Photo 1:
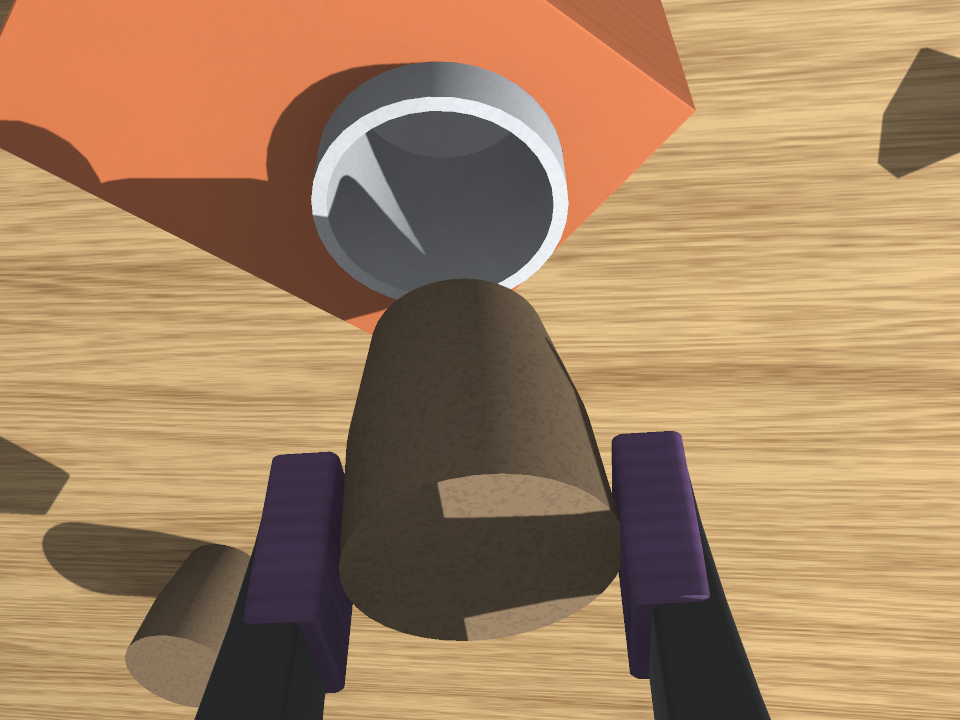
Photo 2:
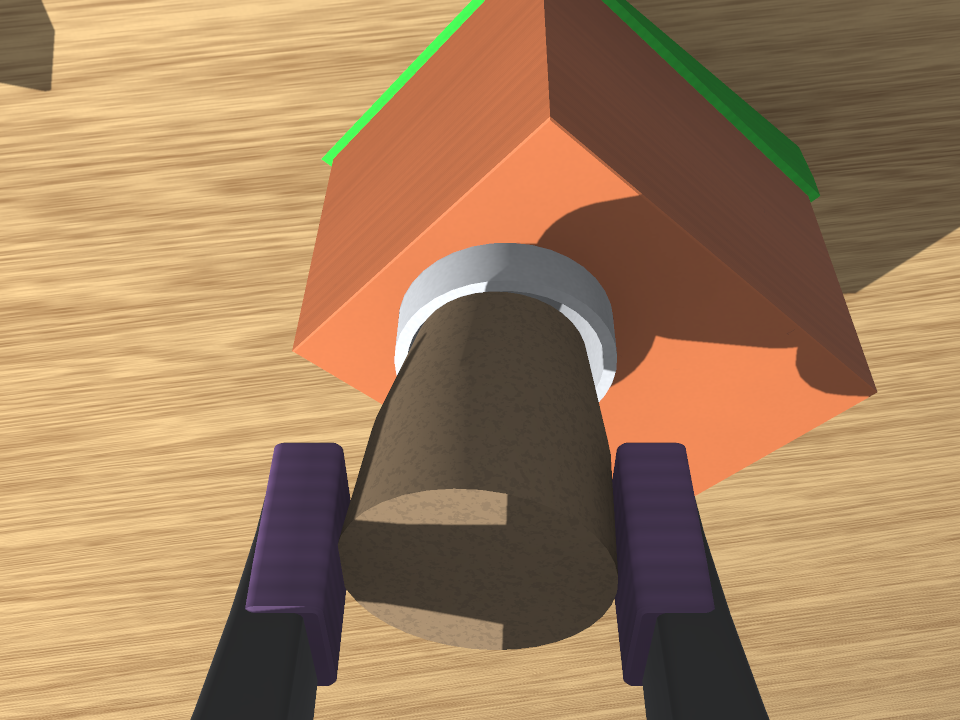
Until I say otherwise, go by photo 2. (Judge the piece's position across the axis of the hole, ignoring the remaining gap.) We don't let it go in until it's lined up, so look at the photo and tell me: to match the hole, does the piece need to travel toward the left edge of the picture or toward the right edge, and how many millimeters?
Toward the right edge, 0.7 mm
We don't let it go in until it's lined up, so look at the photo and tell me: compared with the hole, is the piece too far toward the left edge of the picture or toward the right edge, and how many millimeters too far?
Toward the left edge, 0.7 mm
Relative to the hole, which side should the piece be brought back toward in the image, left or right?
Right
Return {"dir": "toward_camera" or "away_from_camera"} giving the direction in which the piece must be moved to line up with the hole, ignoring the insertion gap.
{"dir": "away_from_camera"}
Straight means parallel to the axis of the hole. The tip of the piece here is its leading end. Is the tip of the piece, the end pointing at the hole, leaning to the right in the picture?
Yes
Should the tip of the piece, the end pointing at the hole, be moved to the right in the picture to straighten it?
No
